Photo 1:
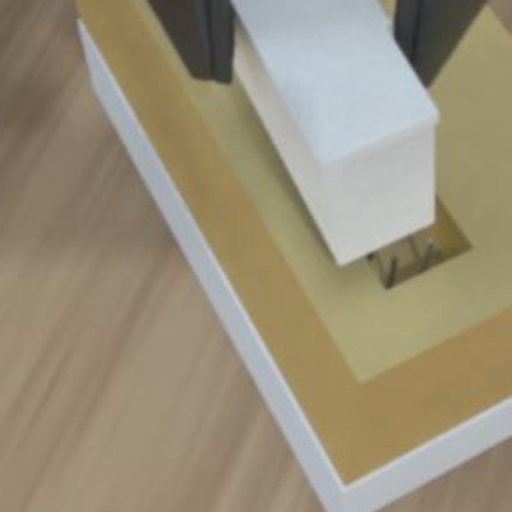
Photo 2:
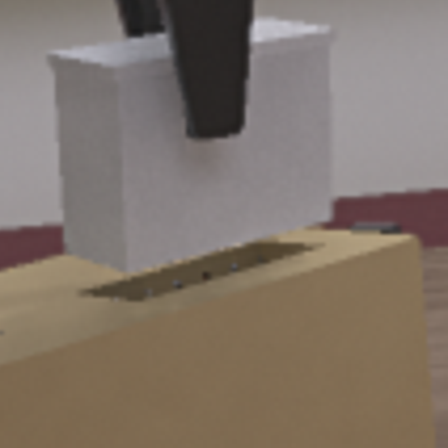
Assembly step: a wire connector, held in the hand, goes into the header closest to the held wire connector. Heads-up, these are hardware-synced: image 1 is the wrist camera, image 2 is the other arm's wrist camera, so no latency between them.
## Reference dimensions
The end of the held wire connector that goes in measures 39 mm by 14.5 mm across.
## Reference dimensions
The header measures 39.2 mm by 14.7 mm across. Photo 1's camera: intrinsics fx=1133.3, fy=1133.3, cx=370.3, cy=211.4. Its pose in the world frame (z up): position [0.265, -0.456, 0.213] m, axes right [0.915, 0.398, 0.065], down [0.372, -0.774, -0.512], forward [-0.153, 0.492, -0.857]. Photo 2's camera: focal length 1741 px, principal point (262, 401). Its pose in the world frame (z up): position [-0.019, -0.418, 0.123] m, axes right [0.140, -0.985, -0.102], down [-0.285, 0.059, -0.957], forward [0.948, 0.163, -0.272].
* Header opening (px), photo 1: (362, 166)
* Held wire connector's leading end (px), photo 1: (327, 137)
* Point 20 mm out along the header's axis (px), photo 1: (371, 85)
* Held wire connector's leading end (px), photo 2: (201, 237)
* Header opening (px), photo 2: (203, 268)
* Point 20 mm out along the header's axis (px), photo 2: (188, 138)
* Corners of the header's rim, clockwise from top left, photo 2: (73, 293), (260, 240), (327, 245), (138, 301)
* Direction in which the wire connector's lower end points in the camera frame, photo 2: [0.02, 0.93, 0.36]
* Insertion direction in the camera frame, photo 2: [0.10, 0.96, 0.27]
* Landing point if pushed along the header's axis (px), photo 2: (206, 275)
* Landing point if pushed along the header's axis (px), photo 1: (326, 159)

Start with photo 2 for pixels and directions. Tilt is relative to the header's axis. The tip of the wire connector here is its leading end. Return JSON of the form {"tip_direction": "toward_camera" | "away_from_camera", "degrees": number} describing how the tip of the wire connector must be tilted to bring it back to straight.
{"tip_direction": "toward_camera", "degrees": 6}

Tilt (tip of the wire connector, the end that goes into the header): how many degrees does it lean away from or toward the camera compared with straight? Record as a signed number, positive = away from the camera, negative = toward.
6°

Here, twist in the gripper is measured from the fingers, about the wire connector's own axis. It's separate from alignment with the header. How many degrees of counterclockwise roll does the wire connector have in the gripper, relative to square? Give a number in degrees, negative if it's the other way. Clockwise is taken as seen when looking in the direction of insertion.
26

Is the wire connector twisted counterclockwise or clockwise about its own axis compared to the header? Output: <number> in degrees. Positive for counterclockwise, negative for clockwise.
-4

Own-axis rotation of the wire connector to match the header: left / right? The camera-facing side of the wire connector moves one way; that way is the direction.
Right

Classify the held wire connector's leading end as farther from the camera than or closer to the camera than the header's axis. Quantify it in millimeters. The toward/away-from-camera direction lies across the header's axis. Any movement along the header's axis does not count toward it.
Closer, 6 mm

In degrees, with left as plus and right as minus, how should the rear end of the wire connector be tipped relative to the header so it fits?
+4°

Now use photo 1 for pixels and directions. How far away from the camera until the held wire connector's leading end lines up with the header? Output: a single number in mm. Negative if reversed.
-1
